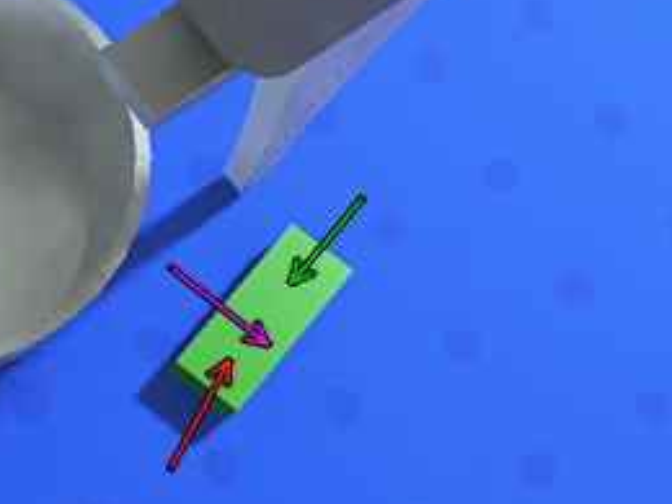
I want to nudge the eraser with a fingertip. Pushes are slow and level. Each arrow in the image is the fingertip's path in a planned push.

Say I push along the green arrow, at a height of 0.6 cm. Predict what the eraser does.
It slides along with almost no turn.
